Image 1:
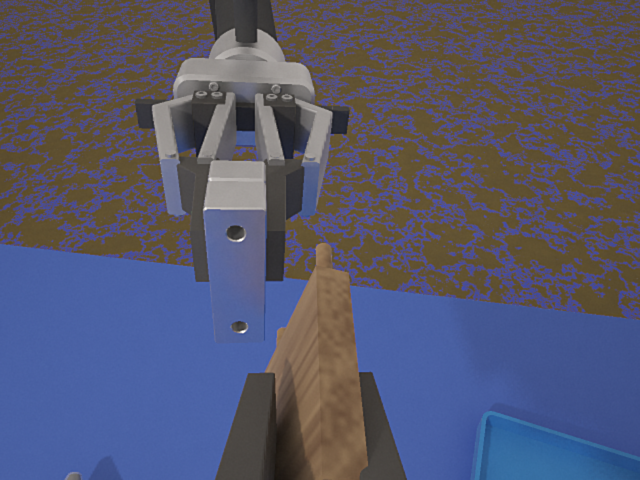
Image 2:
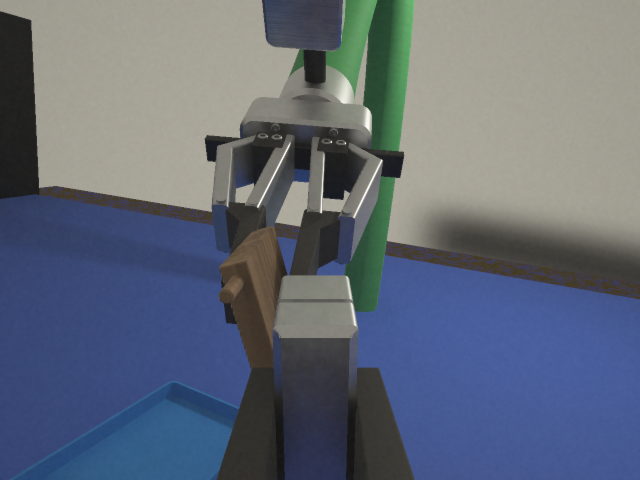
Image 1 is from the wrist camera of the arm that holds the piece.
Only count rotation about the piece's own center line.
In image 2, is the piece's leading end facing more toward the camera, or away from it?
toward

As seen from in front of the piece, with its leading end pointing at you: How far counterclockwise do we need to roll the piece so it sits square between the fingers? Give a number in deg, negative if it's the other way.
-19

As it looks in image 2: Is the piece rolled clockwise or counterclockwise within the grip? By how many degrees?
counterclockwise, 19 degrees

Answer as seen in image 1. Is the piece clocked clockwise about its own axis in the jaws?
yes

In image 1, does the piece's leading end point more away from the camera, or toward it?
away

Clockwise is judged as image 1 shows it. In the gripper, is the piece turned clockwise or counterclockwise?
clockwise
